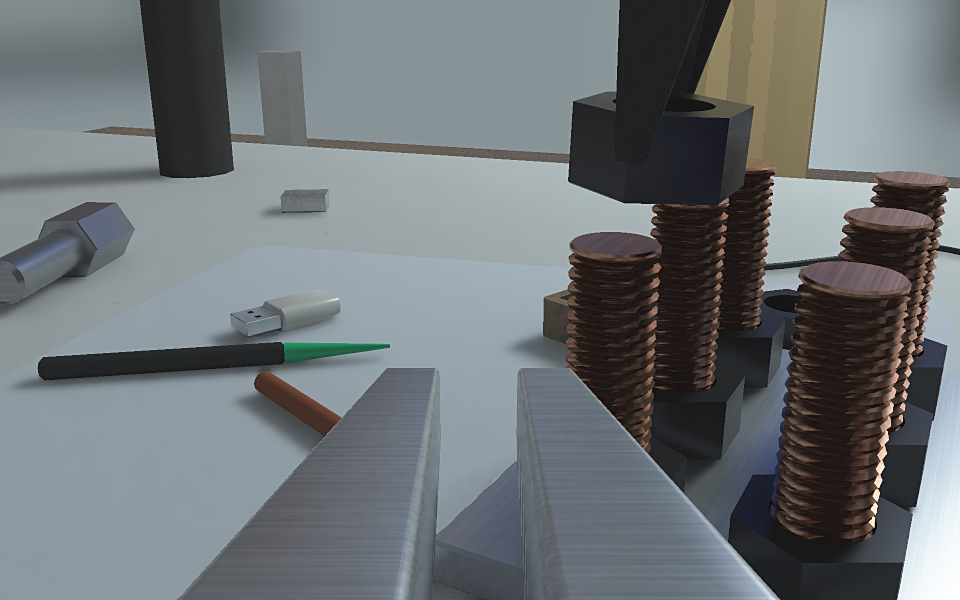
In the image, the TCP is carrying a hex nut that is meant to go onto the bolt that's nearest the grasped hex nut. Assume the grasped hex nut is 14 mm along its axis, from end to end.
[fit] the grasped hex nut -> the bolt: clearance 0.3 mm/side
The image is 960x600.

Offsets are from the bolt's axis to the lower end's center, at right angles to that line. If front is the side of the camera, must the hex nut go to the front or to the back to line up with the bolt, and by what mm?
To the front, 5.1 mm.
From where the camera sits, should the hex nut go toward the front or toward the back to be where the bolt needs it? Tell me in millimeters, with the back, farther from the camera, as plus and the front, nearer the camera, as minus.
-5.1 mm
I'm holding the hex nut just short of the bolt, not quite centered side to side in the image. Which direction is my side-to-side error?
Rightward.
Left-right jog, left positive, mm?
6.1 mm
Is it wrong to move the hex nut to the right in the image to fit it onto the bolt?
Yes
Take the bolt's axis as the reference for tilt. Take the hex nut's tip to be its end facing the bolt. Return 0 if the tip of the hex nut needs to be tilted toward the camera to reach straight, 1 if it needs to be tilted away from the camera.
0
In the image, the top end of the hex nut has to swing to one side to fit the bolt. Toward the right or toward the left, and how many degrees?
Toward the left, 2°
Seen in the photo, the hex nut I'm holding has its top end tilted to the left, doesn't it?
No
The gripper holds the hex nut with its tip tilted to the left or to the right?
The tip is tilted to the left.
